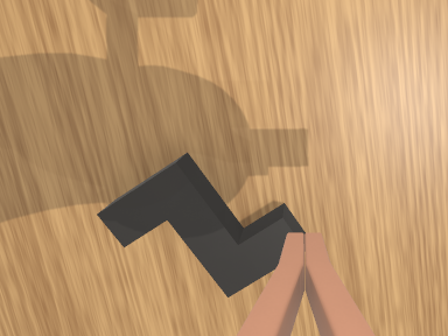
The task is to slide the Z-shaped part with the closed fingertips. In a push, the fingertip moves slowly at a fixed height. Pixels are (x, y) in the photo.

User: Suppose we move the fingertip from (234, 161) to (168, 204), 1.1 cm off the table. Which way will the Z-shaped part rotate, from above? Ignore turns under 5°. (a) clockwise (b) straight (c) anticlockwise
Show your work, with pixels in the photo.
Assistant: In the photo, it goes mostly left.
The center of mass is at (207, 224).
The push's line passes above the center of mass.
Pushing left, above the center of mass, turns it counterclockwise.
Answer: c
